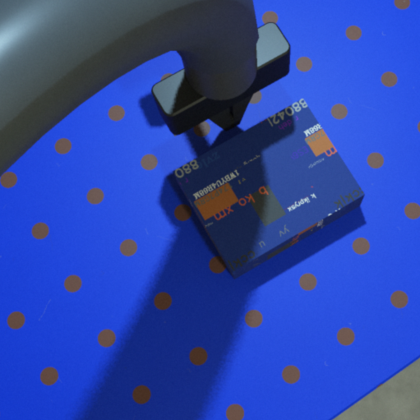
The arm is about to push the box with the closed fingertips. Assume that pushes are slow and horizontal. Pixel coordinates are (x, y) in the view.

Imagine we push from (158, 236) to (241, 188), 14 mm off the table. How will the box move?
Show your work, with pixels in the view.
In the view, it goes mostly right.
The center of mass is at (268, 188).
The push's line passes above the center of mass.
Pushing right, above the center of mass, turns it clockwise.
Answer: It slides, and turns clockwise by about 5° (seen from above).
